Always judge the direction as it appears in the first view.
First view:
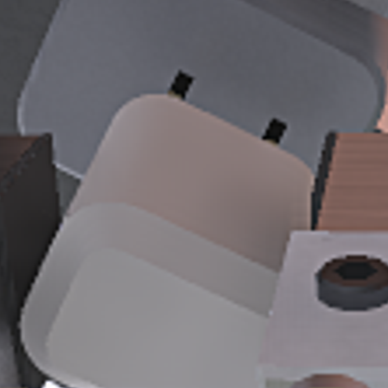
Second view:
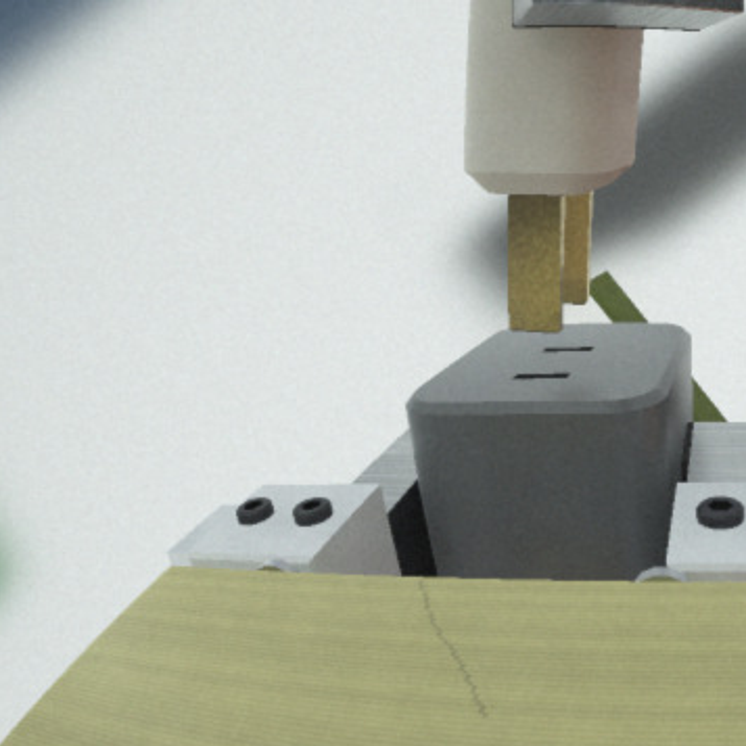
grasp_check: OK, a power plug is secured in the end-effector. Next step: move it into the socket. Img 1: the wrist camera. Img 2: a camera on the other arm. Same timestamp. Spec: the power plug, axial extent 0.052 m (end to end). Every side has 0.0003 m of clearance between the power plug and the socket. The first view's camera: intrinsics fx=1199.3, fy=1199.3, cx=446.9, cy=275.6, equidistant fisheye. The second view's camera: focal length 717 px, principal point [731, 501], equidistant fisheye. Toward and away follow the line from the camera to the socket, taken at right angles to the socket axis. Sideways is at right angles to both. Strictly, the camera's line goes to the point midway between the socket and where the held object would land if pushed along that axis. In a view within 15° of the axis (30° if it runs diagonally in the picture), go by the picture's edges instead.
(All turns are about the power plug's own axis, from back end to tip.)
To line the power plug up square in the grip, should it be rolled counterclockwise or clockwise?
Counterclockwise
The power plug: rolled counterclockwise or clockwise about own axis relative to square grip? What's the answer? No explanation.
Clockwise
